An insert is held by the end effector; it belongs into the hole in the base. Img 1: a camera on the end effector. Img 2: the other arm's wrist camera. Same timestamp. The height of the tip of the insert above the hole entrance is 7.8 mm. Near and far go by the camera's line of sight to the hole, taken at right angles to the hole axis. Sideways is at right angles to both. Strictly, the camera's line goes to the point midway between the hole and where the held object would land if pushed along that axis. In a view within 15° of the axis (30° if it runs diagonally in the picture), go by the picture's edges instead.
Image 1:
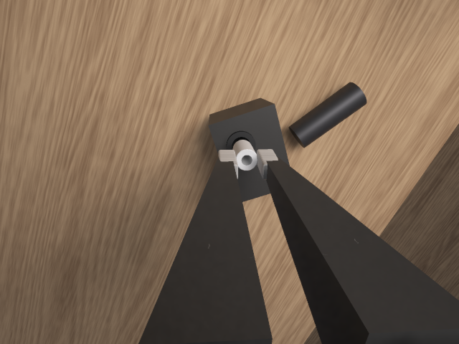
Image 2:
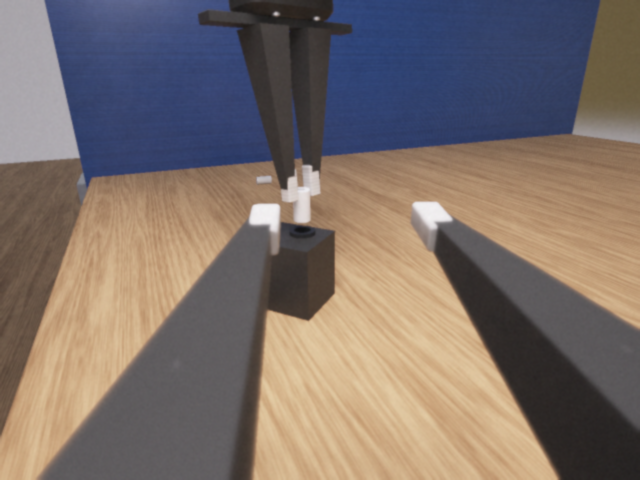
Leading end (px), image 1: (242, 149)
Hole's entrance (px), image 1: (241, 146)
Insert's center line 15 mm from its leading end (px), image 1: (245, 156)
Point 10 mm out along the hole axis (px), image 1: (242, 150)
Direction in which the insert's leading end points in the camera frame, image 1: [-0.06, -0.34, 0.94]
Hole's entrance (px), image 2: (302, 229)
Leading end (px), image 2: (302, 219)
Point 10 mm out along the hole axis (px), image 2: (302, 217)
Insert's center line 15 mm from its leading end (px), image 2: (301, 200)
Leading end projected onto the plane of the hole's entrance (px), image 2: (302, 229)
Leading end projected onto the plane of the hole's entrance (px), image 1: (241, 146)
